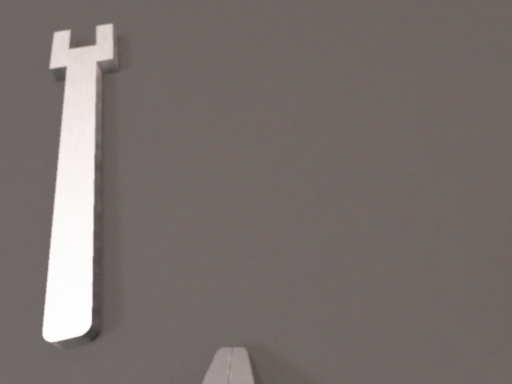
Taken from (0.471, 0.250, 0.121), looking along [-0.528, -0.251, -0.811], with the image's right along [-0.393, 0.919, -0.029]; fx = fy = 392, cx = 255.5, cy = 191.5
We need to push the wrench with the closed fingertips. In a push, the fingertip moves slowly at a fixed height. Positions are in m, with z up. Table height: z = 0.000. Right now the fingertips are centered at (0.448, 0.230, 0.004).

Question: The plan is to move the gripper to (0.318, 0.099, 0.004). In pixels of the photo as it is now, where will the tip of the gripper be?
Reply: (116, 22)

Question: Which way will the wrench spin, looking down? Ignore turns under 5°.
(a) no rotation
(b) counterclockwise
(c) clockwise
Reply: a

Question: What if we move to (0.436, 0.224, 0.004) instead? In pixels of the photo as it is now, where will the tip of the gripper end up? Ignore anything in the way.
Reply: (231, 303)
